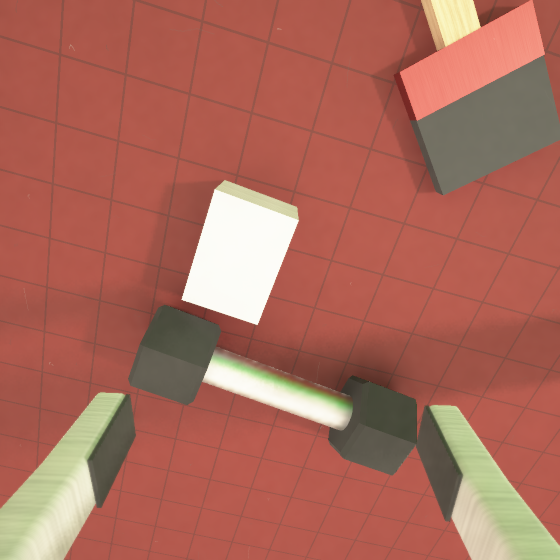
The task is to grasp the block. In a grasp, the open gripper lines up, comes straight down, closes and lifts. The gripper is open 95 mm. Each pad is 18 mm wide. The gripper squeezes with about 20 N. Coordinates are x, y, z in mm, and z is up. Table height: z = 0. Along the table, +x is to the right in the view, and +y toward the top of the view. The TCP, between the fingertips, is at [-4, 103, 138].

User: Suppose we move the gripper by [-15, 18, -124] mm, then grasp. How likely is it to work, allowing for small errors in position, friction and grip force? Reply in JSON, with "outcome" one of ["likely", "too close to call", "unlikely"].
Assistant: {"outcome": "likely"}

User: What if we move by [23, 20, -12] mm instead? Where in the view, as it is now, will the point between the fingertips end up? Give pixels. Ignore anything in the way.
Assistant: [344, 349]

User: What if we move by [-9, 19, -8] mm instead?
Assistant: [248, 358]

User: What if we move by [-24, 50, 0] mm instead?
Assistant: [190, 279]

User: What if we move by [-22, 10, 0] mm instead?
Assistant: [209, 396]

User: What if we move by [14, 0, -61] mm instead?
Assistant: [310, 329]

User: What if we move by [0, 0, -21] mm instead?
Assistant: [277, 381]

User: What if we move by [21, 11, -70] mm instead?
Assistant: [322, 301]

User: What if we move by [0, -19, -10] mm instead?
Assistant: [277, 441]
